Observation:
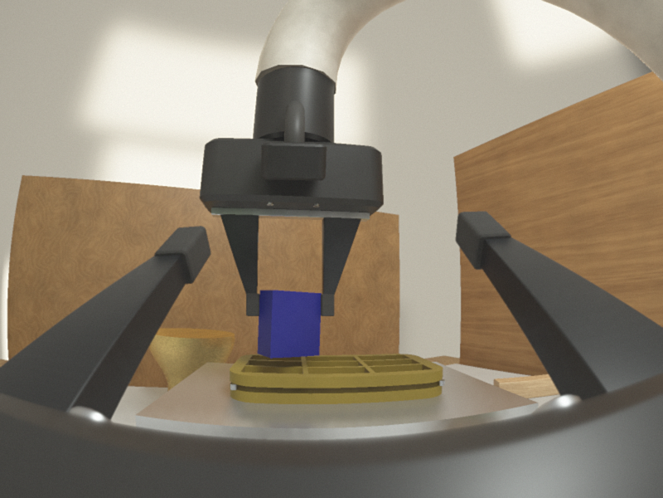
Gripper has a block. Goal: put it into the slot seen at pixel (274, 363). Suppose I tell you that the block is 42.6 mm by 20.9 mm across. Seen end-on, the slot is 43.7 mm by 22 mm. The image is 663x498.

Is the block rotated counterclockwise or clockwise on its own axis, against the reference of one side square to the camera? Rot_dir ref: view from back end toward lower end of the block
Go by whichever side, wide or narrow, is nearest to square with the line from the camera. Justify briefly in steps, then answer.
Across its lower end, its midline runs from (263,355) to (311,353)
Square to the camera, that would run from (260,353) to (316,355)
So it's rolled about 31° counterclockwise
Answer: Counterclockwise
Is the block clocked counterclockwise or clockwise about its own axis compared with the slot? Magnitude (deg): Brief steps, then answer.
Across its lower end, its midline runs from (263,355) to (311,353)
Matched to the slot, that would run from (260,353) to (316,355)
So it's rolled about 32° counterclockwise
Answer: 32 degrees counterclockwise
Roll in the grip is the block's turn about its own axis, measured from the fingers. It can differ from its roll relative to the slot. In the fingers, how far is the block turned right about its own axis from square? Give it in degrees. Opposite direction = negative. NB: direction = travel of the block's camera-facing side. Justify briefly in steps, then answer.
Across its lower end, its midline runs from (263,355) to (311,353)
Square in the fingers, that would run from (260,353) to (316,355)
So it's rolled about 27° right
Answer: 27
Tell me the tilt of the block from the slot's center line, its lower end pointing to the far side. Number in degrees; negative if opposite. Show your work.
If it were straight, the block would be seen about 81° from end-on
It's seen about 82° from end-on
Its back end leans 82 - 81 = 1° to the far side, so its lower end points to the near side
Answer: -1
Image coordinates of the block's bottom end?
(288,354)
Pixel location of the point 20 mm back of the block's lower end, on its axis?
(289,328)
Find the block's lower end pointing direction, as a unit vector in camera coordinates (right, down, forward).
[-0.04, 0.99, -0.16]
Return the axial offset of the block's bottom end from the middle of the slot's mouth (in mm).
9.1
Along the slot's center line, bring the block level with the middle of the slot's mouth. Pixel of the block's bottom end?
(288,366)
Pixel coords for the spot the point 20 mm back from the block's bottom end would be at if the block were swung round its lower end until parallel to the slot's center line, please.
(288,328)
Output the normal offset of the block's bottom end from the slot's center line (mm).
15.7
